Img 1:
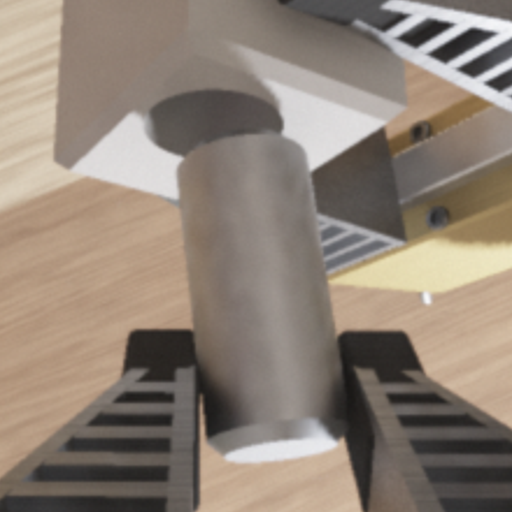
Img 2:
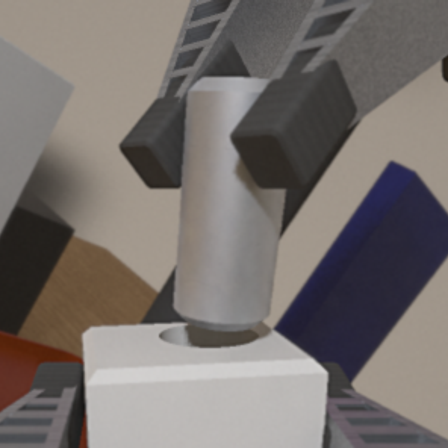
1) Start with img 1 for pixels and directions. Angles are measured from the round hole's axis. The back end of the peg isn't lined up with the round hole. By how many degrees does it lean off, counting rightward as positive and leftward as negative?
+7°
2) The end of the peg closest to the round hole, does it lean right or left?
It leans left.
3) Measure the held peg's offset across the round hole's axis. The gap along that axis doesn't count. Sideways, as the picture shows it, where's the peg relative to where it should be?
Too far right
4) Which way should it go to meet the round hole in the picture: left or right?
Left
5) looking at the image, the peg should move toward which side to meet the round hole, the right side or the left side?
the left side
